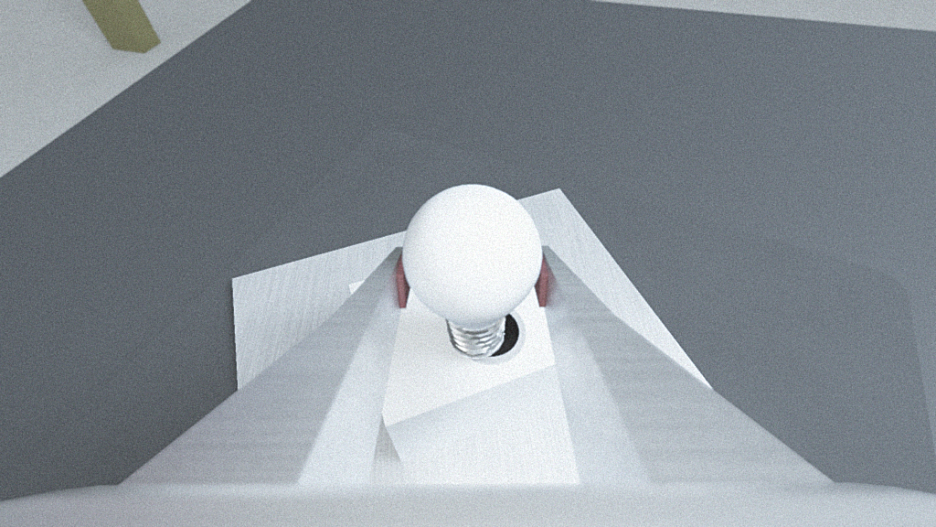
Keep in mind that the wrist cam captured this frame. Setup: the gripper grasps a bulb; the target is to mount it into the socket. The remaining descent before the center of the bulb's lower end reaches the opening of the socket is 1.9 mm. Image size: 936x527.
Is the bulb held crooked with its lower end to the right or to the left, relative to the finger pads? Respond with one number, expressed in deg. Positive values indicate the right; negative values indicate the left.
2
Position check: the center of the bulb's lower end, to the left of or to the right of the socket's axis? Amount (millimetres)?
left, 4.3 mm
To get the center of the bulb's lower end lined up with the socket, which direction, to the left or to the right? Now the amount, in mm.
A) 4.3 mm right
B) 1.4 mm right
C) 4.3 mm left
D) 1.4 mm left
A
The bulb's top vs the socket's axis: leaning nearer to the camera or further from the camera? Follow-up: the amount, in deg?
0°
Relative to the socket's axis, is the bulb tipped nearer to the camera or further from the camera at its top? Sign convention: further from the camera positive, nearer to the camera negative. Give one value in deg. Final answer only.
0
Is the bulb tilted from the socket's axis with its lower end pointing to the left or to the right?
right
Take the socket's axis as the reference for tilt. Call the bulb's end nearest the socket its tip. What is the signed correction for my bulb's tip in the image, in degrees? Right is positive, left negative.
-2°
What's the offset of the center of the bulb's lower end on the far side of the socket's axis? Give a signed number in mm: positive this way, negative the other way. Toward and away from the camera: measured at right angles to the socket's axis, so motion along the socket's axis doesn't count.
-2.6
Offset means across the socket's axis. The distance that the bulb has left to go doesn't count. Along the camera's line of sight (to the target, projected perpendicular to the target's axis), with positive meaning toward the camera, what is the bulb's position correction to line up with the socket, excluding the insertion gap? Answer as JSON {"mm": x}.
{"mm": -2.6}
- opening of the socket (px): x=490, y=330
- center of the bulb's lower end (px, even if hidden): x=476, y=334
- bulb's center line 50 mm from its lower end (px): x=469, y=214
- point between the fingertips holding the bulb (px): x=472, y=260
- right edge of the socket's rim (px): x=519, y=331
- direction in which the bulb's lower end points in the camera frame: [0.04, 0.63, 0.77]
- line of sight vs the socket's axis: 30°
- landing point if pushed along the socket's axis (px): x=476, y=337
